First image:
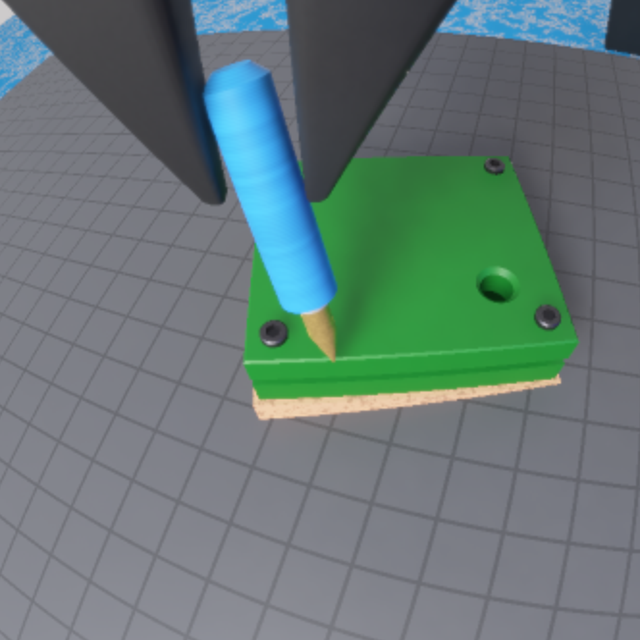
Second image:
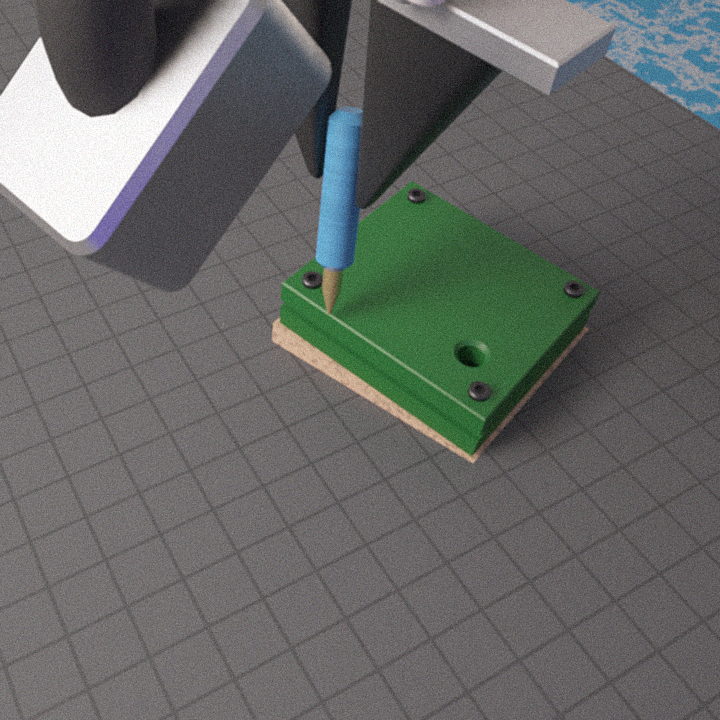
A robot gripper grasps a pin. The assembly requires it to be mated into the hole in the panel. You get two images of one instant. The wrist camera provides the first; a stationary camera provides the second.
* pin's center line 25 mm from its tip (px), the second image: [339, 219]
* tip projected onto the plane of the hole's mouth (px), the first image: [334, 363]
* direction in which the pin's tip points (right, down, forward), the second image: [-0.11, 0.86, 0.50]
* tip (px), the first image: [333, 360]
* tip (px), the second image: [329, 314]
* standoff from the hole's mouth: 1.2 mm

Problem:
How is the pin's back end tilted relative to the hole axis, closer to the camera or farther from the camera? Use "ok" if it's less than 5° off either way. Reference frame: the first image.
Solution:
farther

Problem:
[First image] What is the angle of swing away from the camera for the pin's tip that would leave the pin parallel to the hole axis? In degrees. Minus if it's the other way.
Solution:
13
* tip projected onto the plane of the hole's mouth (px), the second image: [328, 317]
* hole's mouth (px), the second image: [472, 353]
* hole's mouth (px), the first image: [498, 284]

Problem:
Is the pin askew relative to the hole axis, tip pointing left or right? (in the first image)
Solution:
right
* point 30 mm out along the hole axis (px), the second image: [499, 267]

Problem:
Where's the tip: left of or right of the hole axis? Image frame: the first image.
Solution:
left

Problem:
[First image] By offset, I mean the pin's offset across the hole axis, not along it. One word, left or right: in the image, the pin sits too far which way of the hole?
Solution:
left
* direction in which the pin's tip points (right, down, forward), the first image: [0.21, 0.80, 0.57]
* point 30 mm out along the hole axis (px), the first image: [535, 166]

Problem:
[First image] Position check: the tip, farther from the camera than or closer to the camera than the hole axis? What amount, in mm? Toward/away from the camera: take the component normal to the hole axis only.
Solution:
23.5 mm closer
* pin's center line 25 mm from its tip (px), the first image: [288, 238]
